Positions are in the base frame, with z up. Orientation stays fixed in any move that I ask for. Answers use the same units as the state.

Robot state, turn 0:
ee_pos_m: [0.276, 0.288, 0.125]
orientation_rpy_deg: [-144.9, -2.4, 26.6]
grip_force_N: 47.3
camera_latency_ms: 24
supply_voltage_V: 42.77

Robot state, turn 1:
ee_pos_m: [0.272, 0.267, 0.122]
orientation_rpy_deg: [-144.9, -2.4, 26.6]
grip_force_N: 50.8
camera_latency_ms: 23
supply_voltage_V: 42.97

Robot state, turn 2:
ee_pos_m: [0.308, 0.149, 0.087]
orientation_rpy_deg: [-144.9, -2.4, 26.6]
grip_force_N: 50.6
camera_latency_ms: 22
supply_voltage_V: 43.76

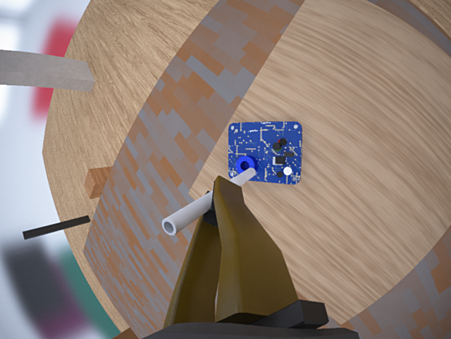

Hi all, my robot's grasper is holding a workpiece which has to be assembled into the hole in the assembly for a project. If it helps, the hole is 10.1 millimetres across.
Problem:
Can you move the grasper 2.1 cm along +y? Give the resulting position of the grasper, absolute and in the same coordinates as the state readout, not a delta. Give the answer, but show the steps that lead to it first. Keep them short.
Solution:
Now at [0.308, 0.149, 0.087]
Move by [0.000, 0.021, 0.000]
x: 0.308 + 0.000 = 0.308
y: 0.149 + 0.021 = 0.170
z: 0.087 + 0.000 = 0.087
=> [0.308, 0.170, 0.087]
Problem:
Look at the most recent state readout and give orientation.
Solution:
[-144.9, -2.4, 26.6]
